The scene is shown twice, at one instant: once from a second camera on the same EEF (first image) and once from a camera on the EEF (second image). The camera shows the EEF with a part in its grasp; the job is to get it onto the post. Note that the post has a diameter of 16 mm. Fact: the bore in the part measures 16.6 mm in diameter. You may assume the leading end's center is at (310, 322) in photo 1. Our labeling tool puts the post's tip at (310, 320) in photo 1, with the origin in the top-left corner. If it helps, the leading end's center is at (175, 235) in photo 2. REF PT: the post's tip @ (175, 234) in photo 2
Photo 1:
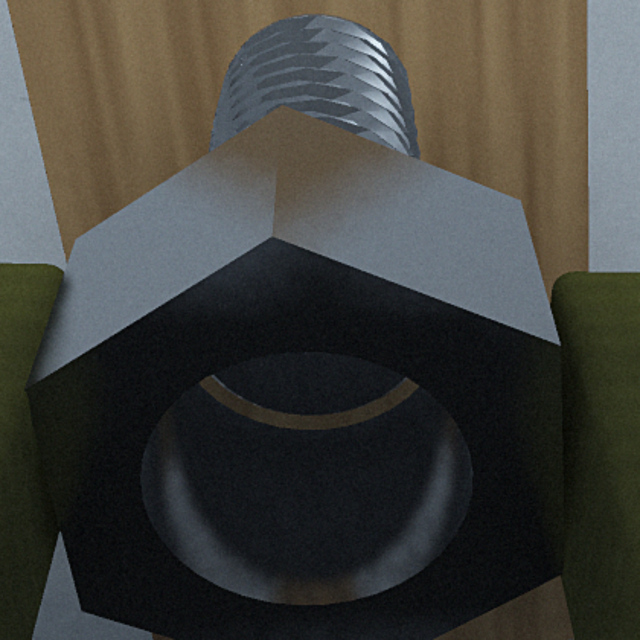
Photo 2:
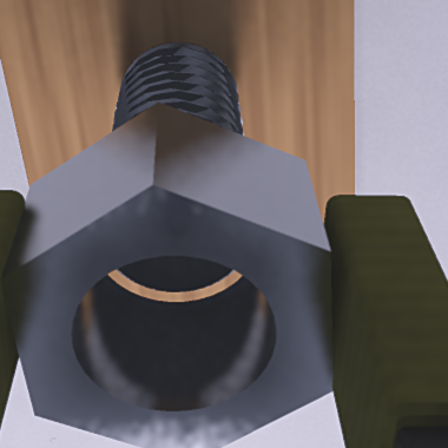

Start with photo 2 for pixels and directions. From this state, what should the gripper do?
It's lined up and straight, so guide it straight on.
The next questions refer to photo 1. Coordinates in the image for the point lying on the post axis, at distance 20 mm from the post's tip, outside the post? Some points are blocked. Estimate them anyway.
(305, 585)
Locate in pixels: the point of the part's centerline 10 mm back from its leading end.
(308, 436)
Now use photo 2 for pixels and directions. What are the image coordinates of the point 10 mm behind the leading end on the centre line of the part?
(174, 307)
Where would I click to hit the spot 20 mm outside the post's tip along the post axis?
(173, 400)
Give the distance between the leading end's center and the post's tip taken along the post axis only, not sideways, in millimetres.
0.2
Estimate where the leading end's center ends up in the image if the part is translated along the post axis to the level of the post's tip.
(175, 234)
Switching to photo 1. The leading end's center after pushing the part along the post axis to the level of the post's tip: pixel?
(310, 320)
